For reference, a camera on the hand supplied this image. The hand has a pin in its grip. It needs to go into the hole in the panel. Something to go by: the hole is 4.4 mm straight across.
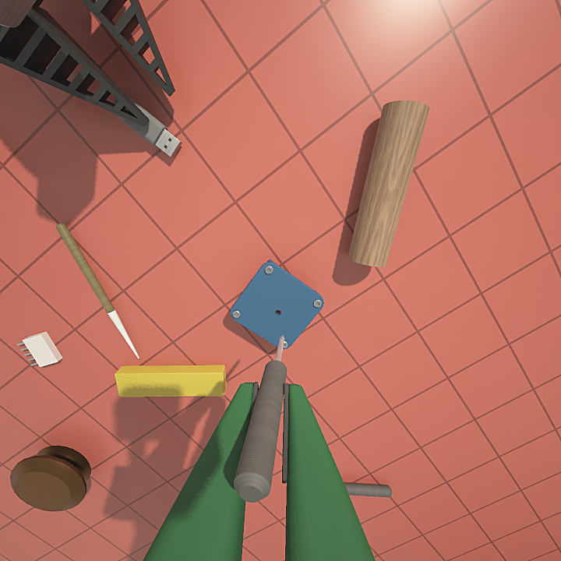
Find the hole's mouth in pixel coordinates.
(278, 312)

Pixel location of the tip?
(282, 335)

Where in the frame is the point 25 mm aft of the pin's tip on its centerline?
(277, 361)

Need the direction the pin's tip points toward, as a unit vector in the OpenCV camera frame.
[0.11, -0.29, 0.95]

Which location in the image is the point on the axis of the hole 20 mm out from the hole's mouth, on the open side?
(277, 325)

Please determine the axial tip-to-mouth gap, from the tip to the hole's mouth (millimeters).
48

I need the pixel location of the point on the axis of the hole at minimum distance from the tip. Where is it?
(277, 347)

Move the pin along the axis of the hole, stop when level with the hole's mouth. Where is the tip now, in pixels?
(281, 302)

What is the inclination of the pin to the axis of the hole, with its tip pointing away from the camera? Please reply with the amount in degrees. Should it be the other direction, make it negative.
0

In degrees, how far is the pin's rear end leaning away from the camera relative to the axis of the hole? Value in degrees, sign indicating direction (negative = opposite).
0

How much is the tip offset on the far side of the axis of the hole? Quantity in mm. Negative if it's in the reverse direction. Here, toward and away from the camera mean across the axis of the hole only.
-8

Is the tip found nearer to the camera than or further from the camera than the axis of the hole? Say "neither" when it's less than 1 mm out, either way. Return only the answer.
nearer

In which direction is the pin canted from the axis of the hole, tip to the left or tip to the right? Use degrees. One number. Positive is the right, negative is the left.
+7

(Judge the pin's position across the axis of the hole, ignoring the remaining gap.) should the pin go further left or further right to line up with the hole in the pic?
further left

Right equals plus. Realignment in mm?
-3 mm
